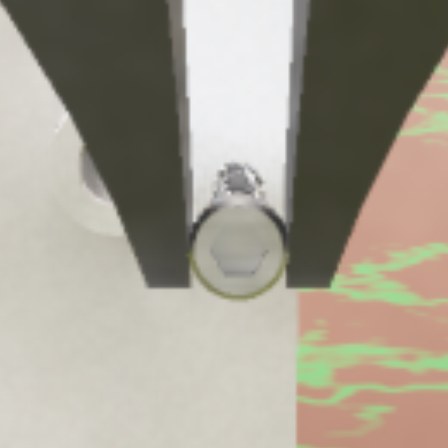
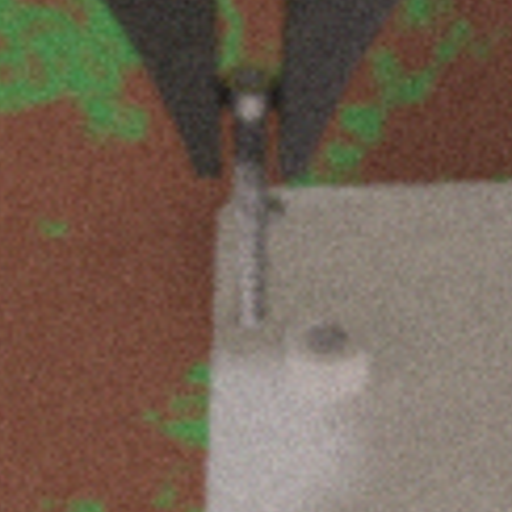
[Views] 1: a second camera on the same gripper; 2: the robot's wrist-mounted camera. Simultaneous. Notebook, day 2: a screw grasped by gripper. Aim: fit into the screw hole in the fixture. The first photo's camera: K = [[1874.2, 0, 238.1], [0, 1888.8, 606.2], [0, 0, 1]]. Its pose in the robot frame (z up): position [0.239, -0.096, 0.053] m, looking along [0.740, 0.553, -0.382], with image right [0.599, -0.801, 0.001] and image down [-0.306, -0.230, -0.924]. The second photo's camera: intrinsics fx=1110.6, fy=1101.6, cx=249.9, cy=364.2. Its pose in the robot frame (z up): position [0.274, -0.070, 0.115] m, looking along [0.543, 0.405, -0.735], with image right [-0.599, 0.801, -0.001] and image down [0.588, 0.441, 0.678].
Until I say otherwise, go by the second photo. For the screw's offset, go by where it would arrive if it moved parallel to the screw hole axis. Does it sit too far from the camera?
Yes.
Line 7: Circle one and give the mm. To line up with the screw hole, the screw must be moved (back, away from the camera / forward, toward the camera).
Forward, toward the camera, 0.7 mm
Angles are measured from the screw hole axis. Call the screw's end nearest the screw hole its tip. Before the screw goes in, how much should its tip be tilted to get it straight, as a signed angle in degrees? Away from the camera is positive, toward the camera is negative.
-4°
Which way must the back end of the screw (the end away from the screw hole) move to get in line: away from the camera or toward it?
Away from the camera
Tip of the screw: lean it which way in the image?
Right
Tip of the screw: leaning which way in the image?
Left
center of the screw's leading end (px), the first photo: (238, 186)
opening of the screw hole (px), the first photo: (116, 167)
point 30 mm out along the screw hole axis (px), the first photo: (101, 280)
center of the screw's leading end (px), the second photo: (250, 319)
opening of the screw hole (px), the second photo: (326, 335)
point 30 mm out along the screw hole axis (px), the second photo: (329, 48)
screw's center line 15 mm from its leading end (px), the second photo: (250, 195)
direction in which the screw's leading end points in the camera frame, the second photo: [0.00, 0.69, 0.72]
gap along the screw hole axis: 1.7 mm
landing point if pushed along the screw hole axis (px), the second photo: (251, 332)
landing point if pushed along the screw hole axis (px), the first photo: (237, 181)
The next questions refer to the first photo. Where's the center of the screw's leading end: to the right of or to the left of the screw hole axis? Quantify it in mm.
7.2 mm right
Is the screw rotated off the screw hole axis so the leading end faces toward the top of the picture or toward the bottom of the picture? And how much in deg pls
4 degrees down
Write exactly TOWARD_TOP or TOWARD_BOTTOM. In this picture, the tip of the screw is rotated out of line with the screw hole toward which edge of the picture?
TOWARD_BOTTOM
